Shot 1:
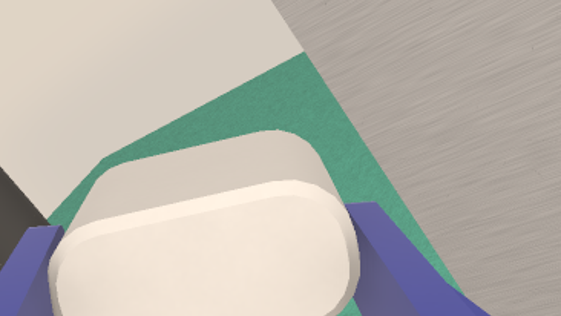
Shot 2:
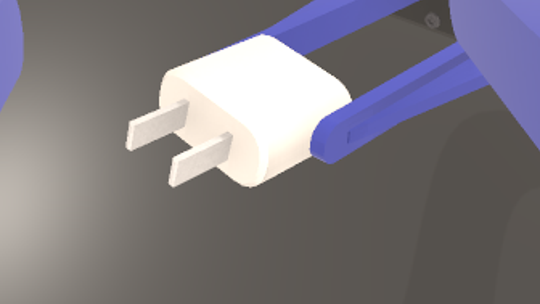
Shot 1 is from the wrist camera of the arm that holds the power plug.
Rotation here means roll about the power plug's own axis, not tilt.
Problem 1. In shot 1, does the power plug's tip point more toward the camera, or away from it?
away
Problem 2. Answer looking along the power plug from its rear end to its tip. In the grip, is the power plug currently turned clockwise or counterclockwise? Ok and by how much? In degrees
counterclockwise, 9 deg
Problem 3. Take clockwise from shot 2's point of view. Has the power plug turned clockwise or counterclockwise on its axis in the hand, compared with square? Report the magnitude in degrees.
clockwise, 9 deg
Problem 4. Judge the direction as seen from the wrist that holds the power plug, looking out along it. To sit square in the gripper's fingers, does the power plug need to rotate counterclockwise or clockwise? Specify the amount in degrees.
clockwise, 9 deg
